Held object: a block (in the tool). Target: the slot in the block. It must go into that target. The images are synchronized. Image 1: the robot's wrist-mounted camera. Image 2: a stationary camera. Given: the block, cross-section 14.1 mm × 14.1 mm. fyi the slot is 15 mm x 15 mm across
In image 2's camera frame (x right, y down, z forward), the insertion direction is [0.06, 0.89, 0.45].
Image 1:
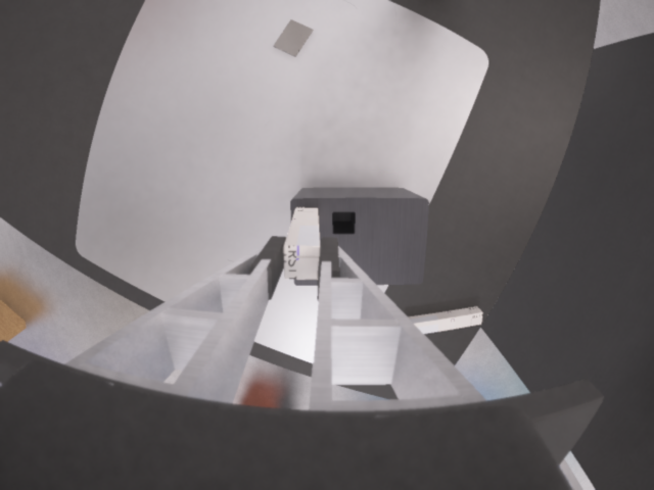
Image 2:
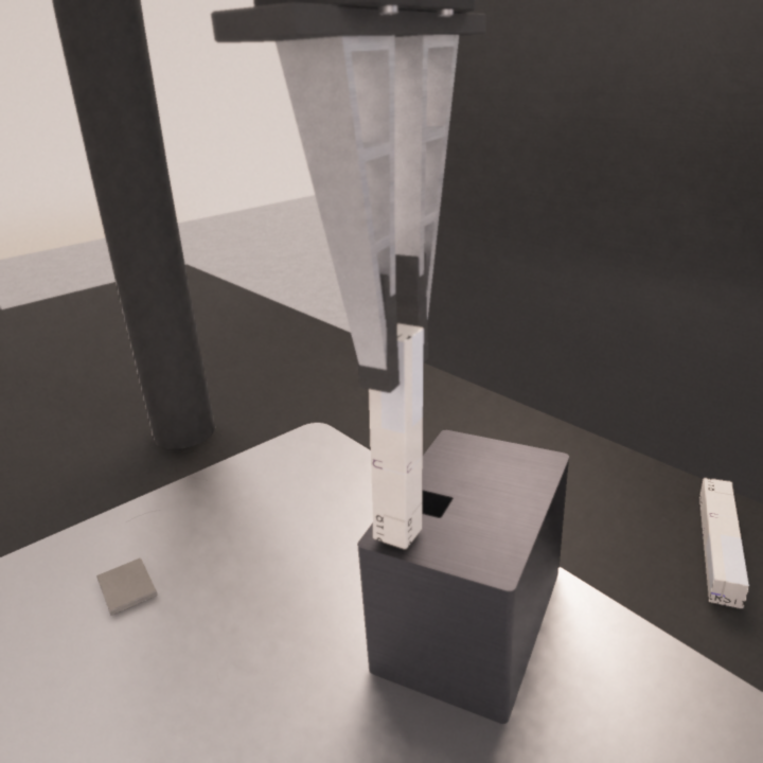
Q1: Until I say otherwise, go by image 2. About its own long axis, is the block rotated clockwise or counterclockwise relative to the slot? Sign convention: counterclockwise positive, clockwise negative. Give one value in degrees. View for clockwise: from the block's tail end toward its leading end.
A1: -2.2
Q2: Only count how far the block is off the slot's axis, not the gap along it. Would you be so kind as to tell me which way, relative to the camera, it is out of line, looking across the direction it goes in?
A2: Toward the camera
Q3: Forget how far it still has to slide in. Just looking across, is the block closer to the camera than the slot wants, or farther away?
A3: closer
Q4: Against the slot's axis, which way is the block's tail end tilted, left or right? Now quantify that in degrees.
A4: right, 2.0°
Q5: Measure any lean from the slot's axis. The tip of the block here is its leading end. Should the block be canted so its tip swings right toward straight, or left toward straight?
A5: Right
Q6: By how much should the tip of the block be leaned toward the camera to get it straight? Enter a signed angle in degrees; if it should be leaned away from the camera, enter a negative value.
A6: -2.4°
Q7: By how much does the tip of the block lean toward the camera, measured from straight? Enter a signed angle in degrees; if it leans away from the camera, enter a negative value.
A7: 2.4°
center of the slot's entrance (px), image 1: (343, 223)
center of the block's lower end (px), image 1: (306, 218)
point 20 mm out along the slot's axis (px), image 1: (345, 230)
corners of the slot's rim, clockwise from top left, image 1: (332, 211), (355, 211), (355, 234), (332, 234)
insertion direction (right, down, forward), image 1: [0.01, -0.28, 0.96]
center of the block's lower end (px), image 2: (397, 533)
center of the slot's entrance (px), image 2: (430, 503)
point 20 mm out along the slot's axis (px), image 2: (429, 462)
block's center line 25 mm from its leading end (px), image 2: (397, 477)
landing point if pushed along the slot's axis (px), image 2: (397, 537)
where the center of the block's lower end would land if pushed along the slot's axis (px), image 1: (306, 218)
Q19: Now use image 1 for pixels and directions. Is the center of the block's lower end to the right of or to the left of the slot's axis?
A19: left
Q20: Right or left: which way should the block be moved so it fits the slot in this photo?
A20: right
